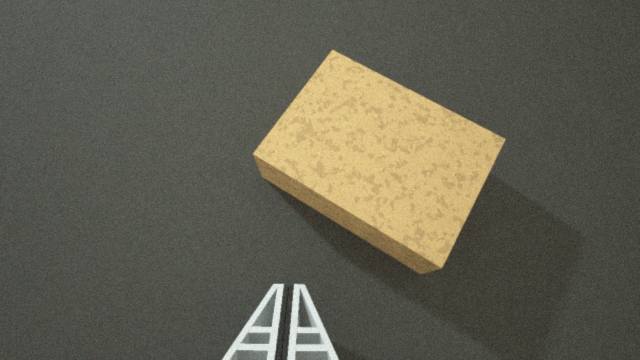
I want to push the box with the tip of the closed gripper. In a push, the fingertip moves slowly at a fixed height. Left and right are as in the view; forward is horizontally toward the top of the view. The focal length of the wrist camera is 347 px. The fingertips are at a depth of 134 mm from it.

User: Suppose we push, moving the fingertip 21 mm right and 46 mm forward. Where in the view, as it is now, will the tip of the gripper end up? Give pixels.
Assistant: (341, 184)

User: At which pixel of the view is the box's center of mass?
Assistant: (375, 159)

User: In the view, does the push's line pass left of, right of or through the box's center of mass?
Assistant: Left of it

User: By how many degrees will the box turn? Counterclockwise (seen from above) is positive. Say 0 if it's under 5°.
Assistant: -6

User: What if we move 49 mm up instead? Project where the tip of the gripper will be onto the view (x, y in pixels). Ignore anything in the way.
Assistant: (276, 290)

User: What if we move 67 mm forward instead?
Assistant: (293, 140)

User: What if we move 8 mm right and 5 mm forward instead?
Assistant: (309, 283)
